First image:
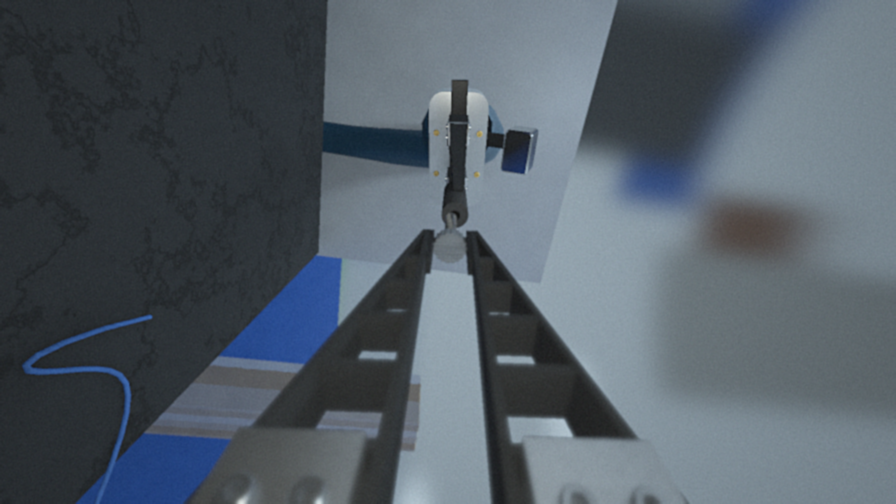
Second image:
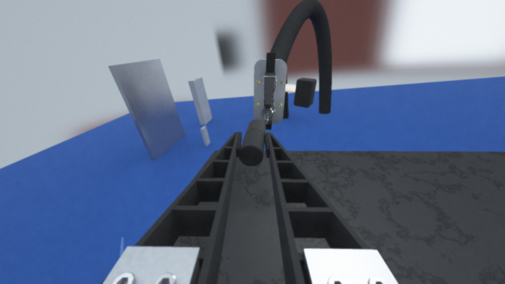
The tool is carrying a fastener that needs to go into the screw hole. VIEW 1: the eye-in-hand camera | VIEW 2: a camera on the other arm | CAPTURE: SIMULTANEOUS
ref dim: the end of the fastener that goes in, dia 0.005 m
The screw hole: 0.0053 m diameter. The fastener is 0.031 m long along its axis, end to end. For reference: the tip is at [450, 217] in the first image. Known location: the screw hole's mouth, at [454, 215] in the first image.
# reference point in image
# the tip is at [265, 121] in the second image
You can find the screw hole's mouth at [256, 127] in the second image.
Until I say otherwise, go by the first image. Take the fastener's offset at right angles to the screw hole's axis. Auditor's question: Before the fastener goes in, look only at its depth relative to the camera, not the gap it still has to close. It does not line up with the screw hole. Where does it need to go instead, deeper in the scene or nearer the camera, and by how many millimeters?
Deeper in the scene, 6.3 mm
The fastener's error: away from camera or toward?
Toward the camera.
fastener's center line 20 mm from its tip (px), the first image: [450, 236]
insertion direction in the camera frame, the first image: [0.02, -0.43, 0.90]
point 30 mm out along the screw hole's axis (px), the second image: [259, 115]
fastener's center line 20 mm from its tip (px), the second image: [266, 115]
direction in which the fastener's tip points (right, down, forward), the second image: [-0.10, 0.42, -0.90]
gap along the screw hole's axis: 20.1 mm
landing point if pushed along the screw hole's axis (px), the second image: [264, 130]
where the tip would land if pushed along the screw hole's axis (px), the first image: [451, 203]
